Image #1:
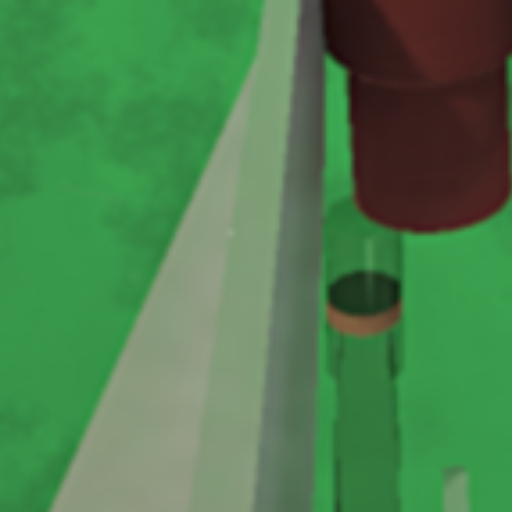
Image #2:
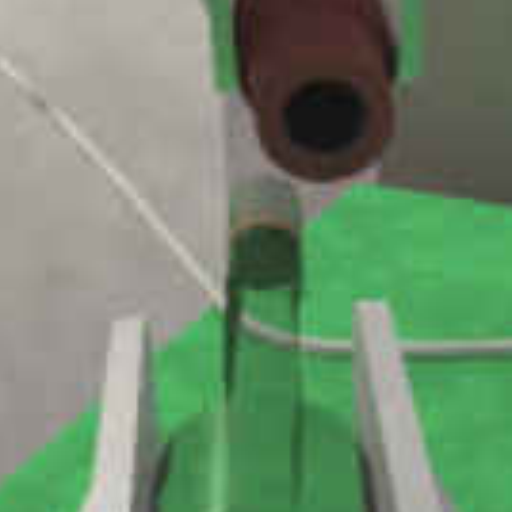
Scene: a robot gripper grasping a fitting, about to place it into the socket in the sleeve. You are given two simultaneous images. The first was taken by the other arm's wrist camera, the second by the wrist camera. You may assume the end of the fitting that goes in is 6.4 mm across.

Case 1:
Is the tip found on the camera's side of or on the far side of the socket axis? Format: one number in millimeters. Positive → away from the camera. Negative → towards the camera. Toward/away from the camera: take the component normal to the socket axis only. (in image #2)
5
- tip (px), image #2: (264, 206)
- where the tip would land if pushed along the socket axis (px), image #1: (359, 156)
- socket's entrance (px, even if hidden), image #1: (433, 188)
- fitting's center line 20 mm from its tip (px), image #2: (264, 323)
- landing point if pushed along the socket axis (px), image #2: (262, 180)
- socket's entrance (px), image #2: (325, 119)
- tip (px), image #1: (362, 214)
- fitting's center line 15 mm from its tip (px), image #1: (365, 369)
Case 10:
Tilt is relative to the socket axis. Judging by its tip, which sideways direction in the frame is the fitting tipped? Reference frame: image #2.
Right
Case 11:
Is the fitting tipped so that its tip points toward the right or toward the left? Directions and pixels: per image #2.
Its tip points toward the right.
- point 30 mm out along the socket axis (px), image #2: (353, 278)
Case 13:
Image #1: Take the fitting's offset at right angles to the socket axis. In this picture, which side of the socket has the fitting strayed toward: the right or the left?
It has strayed toward the left.
